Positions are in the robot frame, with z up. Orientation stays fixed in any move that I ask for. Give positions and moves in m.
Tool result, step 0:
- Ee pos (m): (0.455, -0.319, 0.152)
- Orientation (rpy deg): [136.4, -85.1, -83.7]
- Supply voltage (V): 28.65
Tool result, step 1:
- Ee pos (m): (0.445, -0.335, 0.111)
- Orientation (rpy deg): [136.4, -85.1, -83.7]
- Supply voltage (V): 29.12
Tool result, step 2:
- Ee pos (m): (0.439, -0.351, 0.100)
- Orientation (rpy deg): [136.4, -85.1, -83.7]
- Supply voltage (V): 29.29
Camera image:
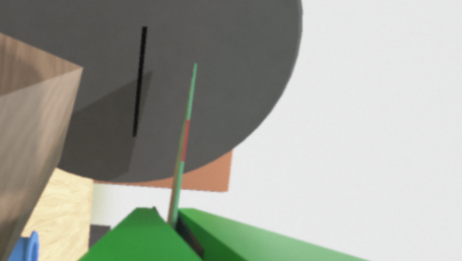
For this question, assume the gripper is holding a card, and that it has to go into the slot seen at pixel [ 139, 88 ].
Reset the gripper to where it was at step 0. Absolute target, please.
(0.455, -0.319, 0.152)
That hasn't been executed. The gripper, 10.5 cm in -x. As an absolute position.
(0.334, -0.351, 0.100)
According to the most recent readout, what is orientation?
[136.4, -85.1, -83.7]
